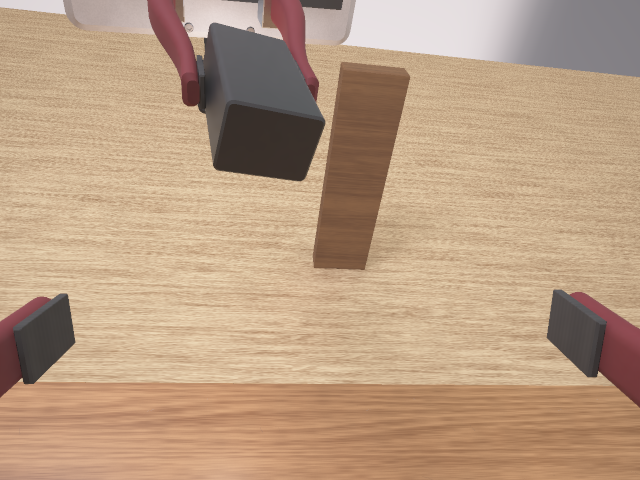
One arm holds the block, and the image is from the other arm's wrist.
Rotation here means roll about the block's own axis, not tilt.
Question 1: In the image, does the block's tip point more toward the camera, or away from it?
toward
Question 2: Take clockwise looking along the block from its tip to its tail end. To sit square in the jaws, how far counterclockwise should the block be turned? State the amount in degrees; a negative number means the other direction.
10.5
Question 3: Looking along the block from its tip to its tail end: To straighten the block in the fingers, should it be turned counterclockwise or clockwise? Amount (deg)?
counterclockwise, 10.5°
